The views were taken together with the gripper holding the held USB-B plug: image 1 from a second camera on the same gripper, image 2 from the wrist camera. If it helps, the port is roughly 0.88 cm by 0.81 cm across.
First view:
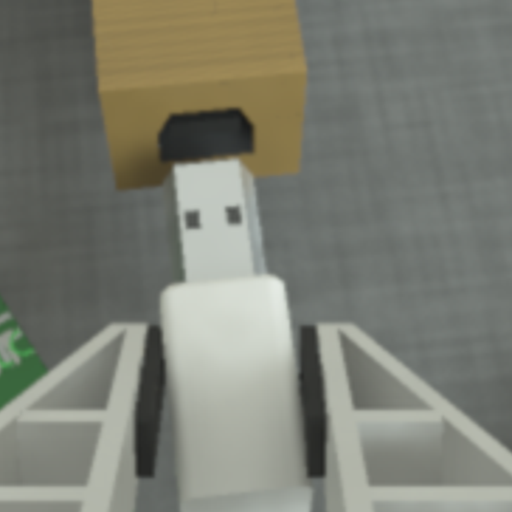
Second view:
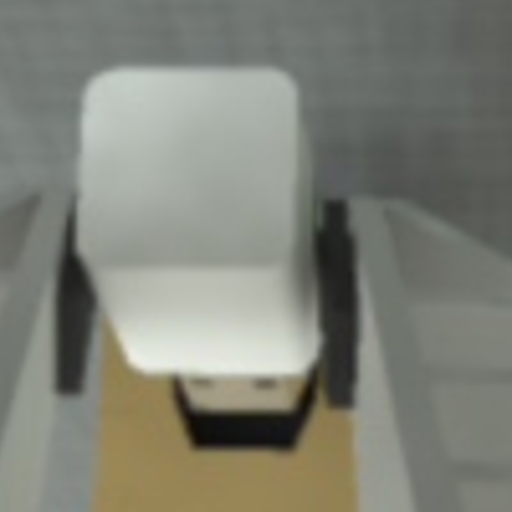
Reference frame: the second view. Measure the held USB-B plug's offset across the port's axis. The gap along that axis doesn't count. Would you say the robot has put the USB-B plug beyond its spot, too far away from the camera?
Yes

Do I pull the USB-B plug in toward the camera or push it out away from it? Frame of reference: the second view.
Pull it in toward the camera, 0.8 mm.

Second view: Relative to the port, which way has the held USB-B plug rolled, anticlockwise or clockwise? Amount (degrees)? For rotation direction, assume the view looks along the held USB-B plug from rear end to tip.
0°

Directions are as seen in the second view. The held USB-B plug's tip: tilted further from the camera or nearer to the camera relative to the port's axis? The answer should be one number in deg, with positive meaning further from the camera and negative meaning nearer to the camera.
+1

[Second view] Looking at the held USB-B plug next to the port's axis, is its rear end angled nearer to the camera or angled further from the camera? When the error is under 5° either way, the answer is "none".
none

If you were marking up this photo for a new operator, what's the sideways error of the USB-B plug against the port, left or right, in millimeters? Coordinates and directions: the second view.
Right, 0.6 mm

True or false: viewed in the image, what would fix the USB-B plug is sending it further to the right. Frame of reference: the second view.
False
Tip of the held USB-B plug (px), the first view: [207, 182]
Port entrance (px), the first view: [205, 135]
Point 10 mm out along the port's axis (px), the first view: [217, 233]
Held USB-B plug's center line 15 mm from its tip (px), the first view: [225, 336]
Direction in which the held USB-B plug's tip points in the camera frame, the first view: [-0.12, -0.86, 0.50]
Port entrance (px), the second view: [245, 385]
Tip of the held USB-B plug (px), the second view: [244, 349]
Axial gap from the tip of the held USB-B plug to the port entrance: 4.3 mm
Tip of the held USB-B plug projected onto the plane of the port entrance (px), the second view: [251, 370]
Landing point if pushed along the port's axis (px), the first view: [202, 140]
